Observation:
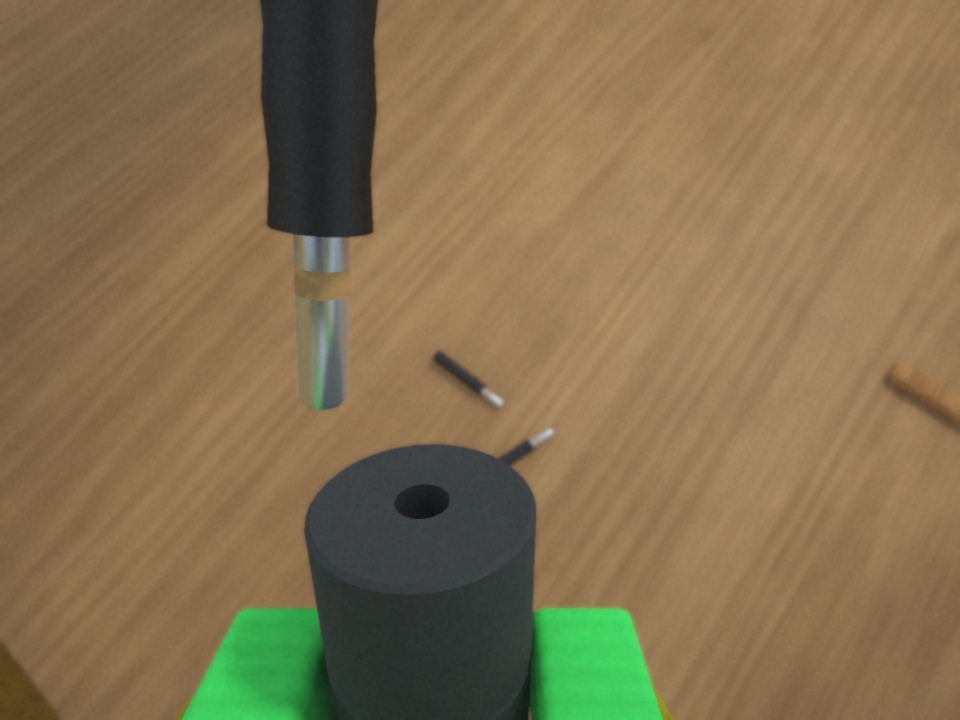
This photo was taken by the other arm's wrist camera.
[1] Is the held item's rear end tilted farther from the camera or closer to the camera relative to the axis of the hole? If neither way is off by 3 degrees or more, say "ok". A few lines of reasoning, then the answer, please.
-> If it were straight, the held item would be seen about 65° from end-on
It's seen about 63° from end-on
Its rear end leans 65 - 63 = 2° closer to the camera, so its tip points farther from the camera
Answer: ok
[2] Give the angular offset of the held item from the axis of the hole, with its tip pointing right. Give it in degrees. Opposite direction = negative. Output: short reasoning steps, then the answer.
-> Tip at [323, 400]
20 mm back along its center line: [320, 119]
If it were straight, that would be at [284, 117]
The difference has a component of 36.3 px right
At about 16.43 px/mm, that's 36.3 / 16.43 = 2.2 mm
Its rear end leans asin(2.2 / 20) = 6° that way, so its tip points left
Answer: -6
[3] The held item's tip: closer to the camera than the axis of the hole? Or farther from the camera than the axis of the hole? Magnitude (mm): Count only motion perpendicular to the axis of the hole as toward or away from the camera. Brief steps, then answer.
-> Tip at [323, 400], hole at [422, 500]
Gap along the axis ≈ 7.2 mm
Pushed straight in, it lands at [333, 477]
Its miss has a component of 35.7 px farther from the camera
Scale that way ≈ 7.34 px/mm
Offset = 35.7 / 7.34 = 4.9 mm
Answer: Farther, 4.9 mm
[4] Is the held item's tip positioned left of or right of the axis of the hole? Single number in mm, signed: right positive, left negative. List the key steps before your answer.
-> Tip at [323, 400], hole at [422, 500]
Gap along the axis ≈ 7.2 mm
Pushed straight in, it lands at [333, 477]
Its miss has a component of 85.9 px left
Scale that way ≈ 12.8 px/mm
Offset = 85.9 / 12.8 = 6.7 mm
Answer: -6.7
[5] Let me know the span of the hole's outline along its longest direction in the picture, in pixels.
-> 56 px
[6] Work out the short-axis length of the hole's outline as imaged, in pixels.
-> 34 px
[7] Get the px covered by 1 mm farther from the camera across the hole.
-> 8.0
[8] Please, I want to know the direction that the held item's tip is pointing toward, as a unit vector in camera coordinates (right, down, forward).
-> [-0.10, 0.92, 0.38]
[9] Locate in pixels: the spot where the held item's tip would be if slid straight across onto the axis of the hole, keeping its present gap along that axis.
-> [417, 419]
